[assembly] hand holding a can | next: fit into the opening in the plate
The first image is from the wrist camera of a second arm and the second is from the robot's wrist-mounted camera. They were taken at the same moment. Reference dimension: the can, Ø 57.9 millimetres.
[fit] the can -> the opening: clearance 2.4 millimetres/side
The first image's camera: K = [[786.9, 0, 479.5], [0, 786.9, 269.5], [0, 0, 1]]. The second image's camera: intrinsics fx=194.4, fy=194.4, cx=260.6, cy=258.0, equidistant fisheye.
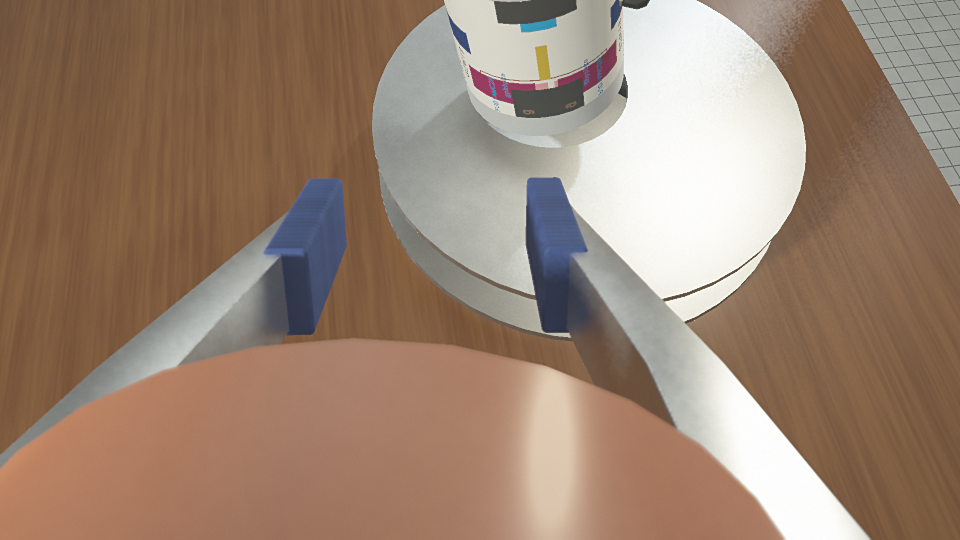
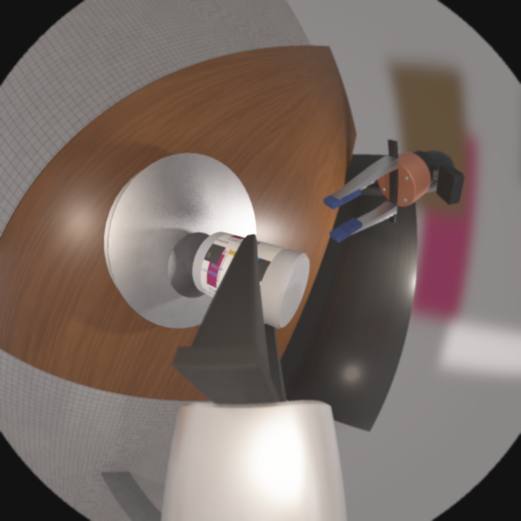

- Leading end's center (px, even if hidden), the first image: (544, 77)
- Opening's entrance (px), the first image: (548, 85)
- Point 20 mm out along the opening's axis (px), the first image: (553, 47)
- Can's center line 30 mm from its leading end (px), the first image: (536, 16)
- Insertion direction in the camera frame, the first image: [-0.01, 0.51, 0.86]
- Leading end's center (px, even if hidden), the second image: (215, 262)
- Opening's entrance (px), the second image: (197, 265)
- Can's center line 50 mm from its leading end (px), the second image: (262, 280)
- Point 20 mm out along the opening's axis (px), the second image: (210, 270)
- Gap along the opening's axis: 14 mm
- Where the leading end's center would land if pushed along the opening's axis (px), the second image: (205, 260)
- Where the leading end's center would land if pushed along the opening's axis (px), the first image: (541, 104)
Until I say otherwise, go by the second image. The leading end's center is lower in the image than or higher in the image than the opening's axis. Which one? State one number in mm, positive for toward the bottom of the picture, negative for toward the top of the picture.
-7
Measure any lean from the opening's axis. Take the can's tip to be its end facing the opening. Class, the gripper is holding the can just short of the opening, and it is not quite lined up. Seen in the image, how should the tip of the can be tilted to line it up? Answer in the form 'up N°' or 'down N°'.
down 4.2°
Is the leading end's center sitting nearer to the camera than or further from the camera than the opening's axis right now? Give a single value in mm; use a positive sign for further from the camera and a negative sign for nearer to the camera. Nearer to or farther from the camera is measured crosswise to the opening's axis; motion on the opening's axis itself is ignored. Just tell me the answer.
7
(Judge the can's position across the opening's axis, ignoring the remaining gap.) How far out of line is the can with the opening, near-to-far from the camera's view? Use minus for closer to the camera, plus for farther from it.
+7 mm
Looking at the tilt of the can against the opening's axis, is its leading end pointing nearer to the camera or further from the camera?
Nearer
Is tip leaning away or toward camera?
toward
